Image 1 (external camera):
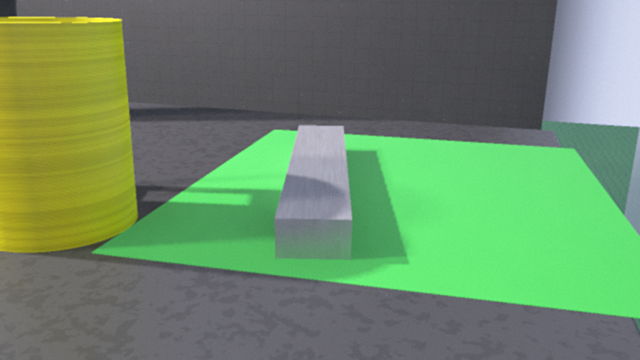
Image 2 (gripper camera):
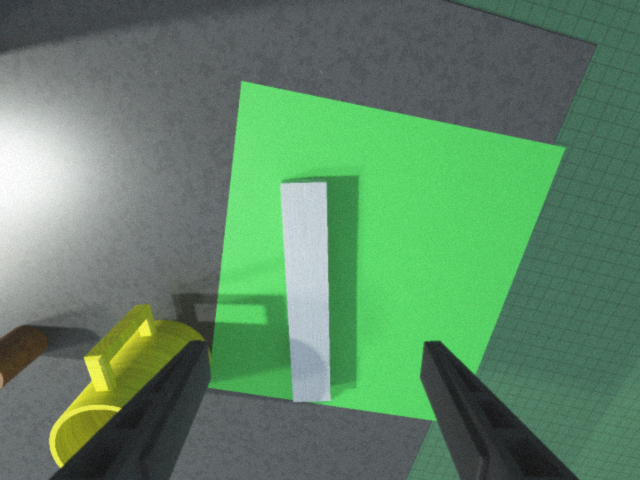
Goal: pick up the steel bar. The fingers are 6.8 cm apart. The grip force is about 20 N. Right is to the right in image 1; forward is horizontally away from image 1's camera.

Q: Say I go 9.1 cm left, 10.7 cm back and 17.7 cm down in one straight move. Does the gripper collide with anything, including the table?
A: Yes
